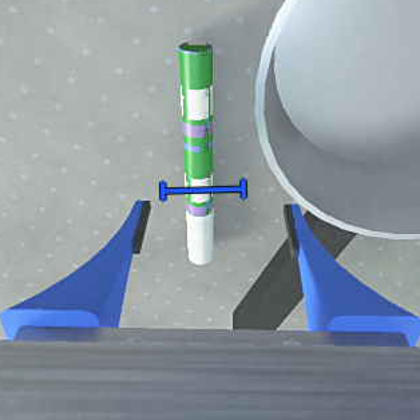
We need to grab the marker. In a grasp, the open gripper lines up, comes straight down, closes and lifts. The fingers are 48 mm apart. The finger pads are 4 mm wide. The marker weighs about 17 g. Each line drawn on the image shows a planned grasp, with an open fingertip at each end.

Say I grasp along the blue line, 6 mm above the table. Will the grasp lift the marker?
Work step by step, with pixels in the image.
Open fingertips: [162, 191] and [243, 188]
Way in: clear.
The fingers overlap it by 10 mm from their tips.
Width at the pads: 15 mm
Once gripped, the pads press on it head-on.
Weight: about 17 g
Center of mass: [198, 167], 18 mm horizontally from the middle of where it's gripped
The pads can hold that.
Answer: Yes
